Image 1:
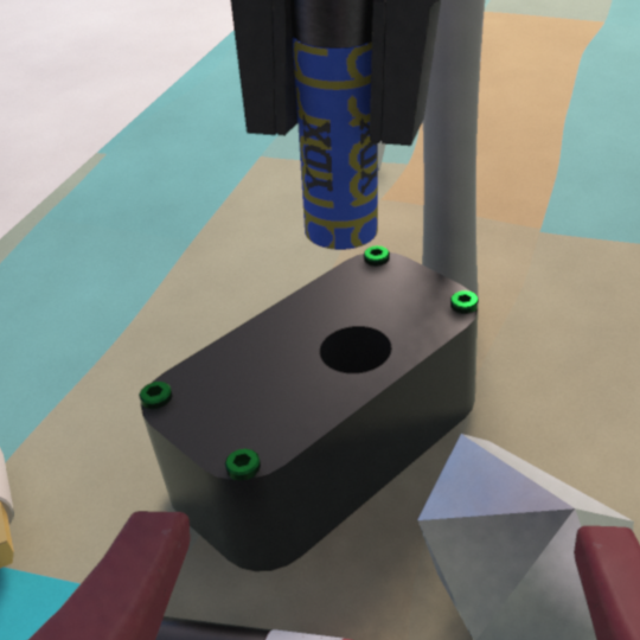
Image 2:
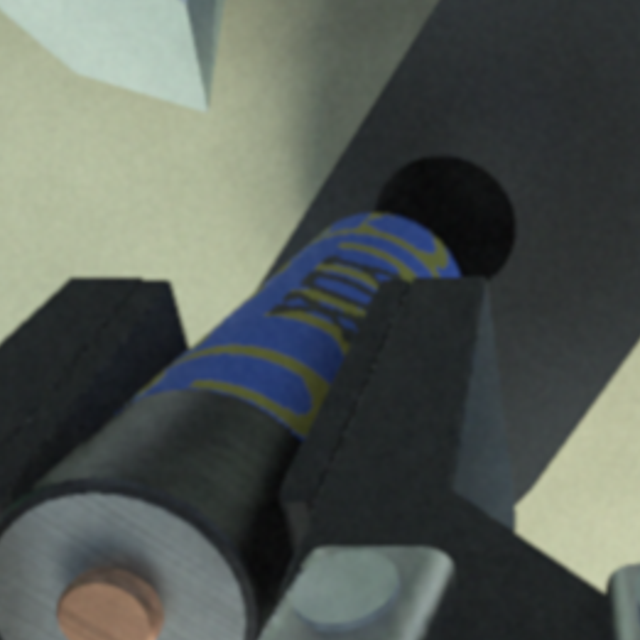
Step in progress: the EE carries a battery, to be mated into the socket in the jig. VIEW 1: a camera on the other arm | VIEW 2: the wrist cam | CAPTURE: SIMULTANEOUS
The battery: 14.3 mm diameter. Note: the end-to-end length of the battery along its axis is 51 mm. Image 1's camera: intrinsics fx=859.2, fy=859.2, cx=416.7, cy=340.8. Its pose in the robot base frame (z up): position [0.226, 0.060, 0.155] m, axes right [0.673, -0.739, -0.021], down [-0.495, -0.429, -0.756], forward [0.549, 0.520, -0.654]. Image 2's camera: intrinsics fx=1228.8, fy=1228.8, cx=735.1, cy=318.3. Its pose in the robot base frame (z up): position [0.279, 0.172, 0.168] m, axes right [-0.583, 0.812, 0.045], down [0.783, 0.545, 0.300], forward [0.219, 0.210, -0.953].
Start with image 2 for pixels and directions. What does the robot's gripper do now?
Tilt the battery's tail end 3° right and 3° up in the image, pivoting on its tip. Move the battery 1.5 mm down in the image. Then slide it straight in.
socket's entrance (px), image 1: (355, 349)
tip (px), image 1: (341, 231)
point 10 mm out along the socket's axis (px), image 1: (352, 314)
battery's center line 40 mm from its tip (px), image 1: (334, 24)
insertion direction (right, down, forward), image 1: [0.02, 0.76, 0.65]
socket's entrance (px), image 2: (445, 225)
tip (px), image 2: (383, 290)
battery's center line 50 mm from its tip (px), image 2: (116, 607)
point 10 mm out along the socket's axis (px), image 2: (428, 246)
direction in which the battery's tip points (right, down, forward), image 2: [0.00, -0.34, 0.94]
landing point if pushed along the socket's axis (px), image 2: (447, 212)
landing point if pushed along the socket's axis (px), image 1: (352, 353)
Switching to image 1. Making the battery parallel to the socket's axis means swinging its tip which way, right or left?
right
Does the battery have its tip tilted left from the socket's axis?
yes
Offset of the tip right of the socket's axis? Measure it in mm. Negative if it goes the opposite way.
-0.7
